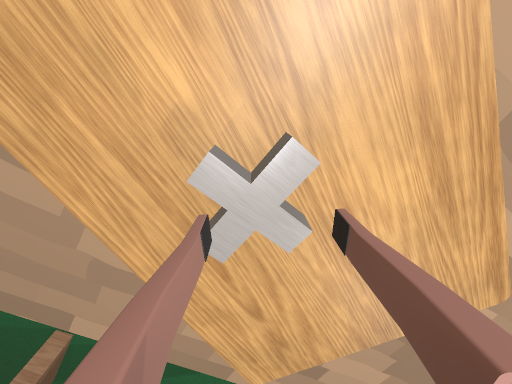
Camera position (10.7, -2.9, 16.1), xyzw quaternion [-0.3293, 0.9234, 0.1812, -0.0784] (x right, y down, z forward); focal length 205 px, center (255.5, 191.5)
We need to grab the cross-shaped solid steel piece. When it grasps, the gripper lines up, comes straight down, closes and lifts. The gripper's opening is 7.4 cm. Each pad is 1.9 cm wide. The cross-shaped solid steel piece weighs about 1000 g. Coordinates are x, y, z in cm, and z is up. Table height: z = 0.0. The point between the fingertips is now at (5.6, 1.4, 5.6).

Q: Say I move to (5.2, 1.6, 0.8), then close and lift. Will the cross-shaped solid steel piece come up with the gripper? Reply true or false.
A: false

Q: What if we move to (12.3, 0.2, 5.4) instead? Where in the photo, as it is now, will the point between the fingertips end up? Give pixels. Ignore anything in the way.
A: (187, 136)

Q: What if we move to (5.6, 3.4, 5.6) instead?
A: (251, 246)

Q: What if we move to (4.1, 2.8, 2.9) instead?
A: (271, 228)

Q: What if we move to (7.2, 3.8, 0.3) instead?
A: (233, 201)
